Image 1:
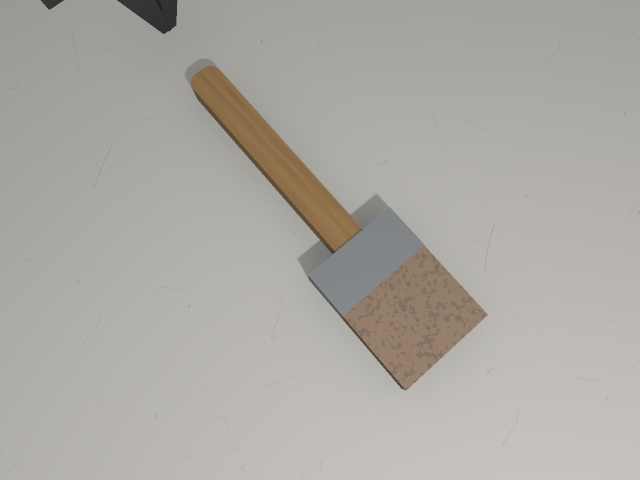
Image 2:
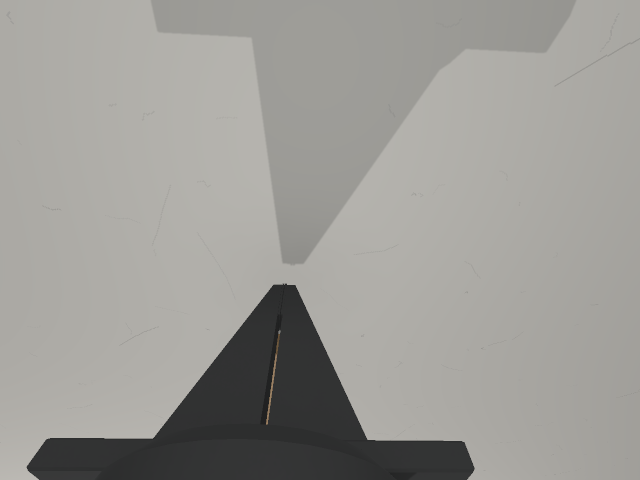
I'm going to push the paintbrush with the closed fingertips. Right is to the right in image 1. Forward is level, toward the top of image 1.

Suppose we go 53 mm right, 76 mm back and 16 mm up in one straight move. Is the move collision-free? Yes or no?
Yes
